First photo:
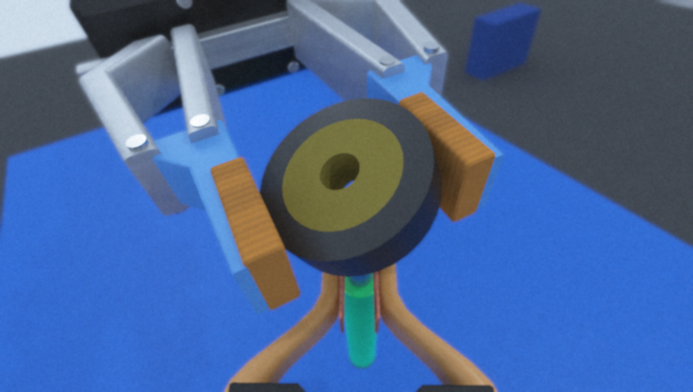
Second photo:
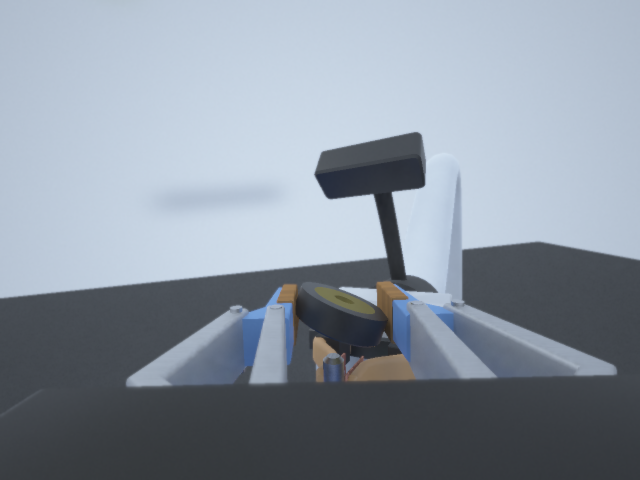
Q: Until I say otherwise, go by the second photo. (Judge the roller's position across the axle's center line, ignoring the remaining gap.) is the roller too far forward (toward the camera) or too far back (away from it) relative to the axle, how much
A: too far back, 4.0 mm
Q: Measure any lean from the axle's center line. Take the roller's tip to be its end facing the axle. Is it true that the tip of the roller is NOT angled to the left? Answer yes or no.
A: no
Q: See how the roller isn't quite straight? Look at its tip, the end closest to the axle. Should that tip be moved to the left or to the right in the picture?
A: Right
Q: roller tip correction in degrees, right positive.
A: 21.0
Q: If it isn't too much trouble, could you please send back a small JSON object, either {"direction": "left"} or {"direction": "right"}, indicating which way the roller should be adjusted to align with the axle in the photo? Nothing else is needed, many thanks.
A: {"direction": "left"}
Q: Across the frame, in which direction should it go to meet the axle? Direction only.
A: left
